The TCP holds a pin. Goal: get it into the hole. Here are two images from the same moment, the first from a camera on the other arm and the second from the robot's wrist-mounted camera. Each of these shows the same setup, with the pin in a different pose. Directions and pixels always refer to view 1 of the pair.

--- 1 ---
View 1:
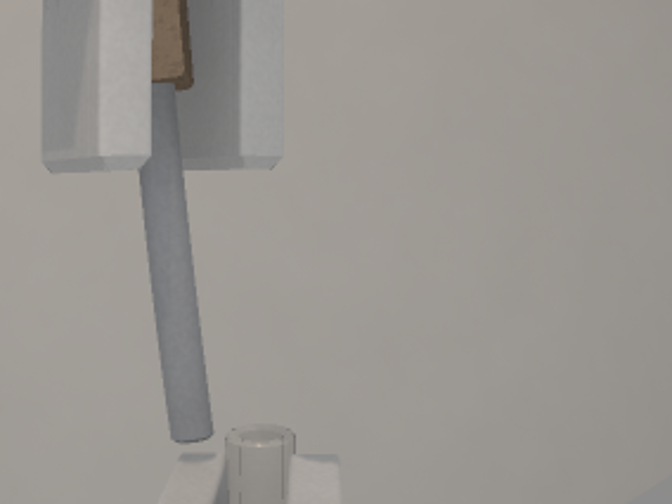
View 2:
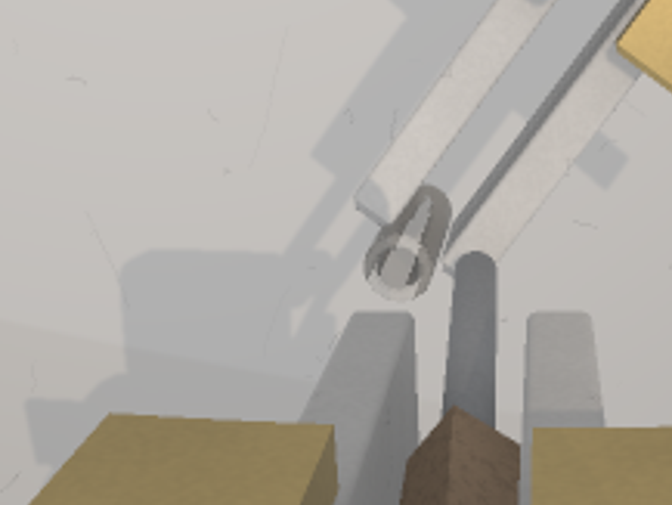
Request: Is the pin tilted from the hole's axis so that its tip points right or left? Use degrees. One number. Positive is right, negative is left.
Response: 6
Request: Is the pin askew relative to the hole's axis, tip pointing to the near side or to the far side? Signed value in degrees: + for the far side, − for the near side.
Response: -5
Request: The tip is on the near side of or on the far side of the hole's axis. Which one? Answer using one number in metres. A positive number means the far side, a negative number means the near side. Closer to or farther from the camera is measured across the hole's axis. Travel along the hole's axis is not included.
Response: -0.0061
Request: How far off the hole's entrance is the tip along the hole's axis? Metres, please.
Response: 0.0014 m

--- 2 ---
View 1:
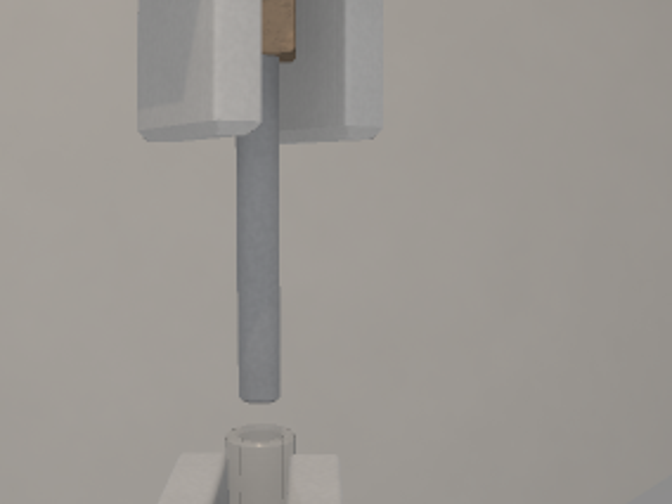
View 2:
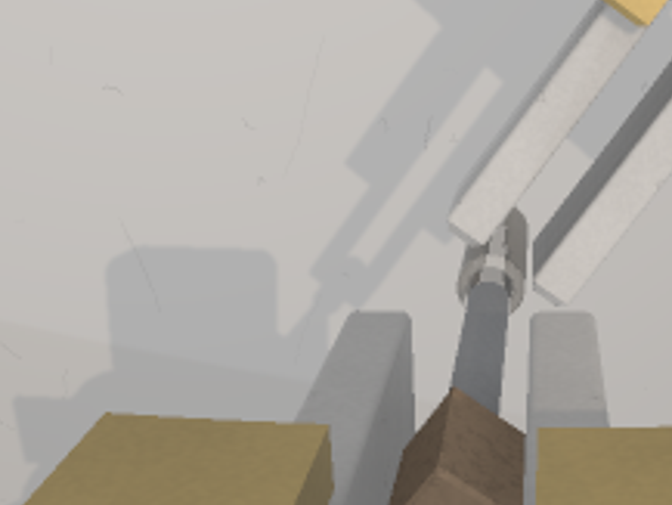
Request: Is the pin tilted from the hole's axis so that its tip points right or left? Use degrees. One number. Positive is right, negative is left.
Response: 0
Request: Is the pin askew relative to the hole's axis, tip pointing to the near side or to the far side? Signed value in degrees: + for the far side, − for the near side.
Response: 0
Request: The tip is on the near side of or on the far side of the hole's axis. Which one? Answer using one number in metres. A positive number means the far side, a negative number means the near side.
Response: 0.0000
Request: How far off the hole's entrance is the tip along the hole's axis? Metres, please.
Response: 0.0050 m

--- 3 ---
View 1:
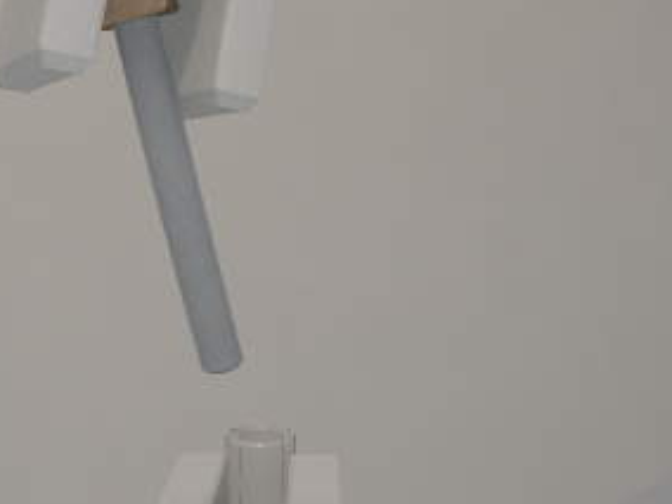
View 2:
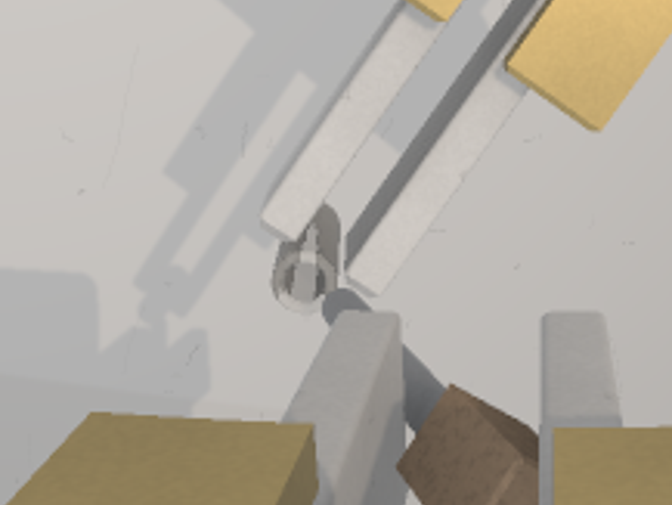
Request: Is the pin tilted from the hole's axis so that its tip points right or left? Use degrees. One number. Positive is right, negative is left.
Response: 13
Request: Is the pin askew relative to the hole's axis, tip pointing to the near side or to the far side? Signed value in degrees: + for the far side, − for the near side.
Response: 8
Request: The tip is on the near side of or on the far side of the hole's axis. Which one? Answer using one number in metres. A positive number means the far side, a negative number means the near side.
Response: -0.0025
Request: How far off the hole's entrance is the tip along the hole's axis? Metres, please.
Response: 0.0103 m

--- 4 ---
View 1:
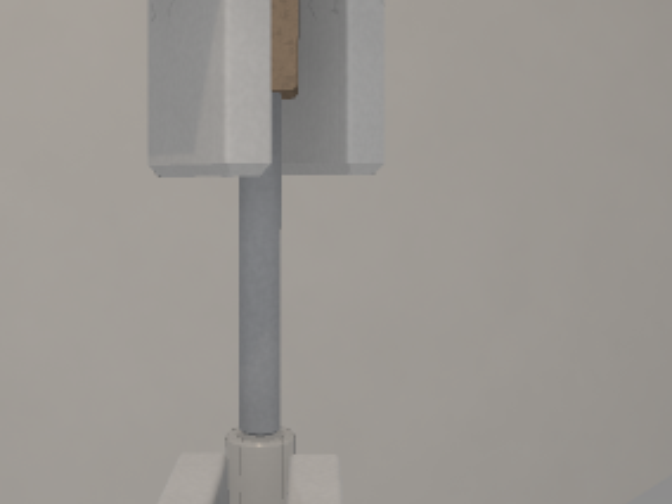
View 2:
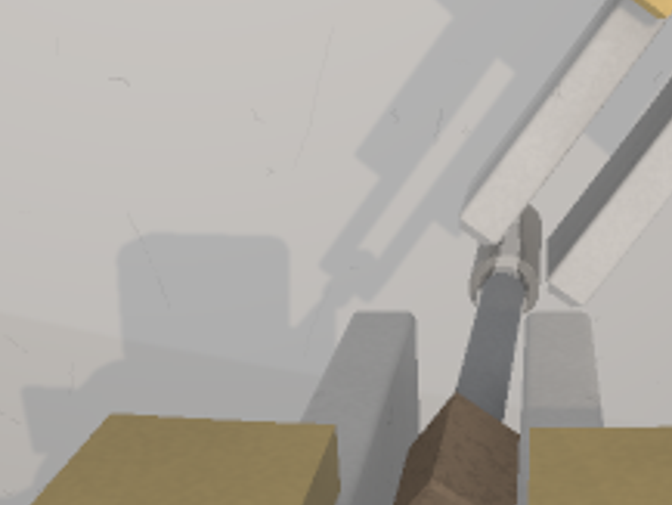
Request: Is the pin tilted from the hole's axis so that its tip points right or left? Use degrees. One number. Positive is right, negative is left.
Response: -1
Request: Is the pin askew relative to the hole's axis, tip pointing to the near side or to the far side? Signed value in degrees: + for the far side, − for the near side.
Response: -2
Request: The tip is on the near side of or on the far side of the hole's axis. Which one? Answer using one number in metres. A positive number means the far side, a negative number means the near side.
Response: 0.0001
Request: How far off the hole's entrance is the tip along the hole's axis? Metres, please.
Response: 0.0003 m
